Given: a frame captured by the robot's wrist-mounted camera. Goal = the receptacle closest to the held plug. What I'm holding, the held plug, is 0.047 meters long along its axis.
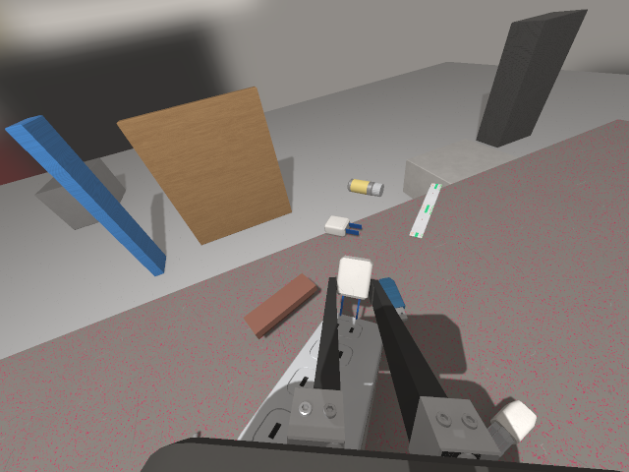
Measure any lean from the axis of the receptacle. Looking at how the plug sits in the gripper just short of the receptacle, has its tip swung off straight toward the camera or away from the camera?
Its tip has swung 7° toward the camera.
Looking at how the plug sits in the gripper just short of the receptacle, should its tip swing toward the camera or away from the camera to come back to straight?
Its tip should swing 7° away from the camera.
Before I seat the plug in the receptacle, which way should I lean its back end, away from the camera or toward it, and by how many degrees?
Toward the camera, by 7 degrees.
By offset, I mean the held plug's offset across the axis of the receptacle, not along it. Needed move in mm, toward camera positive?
-3.2 mm
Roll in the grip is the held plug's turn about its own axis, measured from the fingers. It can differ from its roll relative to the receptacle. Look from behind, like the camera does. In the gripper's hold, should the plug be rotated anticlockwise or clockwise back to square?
It should be rotated anticlockwise by 11 degrees.
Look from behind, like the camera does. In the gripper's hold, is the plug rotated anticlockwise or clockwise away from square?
It's rotated clockwise by 11 degrees.
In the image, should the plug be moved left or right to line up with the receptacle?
Left
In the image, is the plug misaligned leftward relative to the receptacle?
No
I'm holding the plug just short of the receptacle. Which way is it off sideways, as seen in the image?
Right.
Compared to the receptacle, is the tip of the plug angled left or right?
Left.
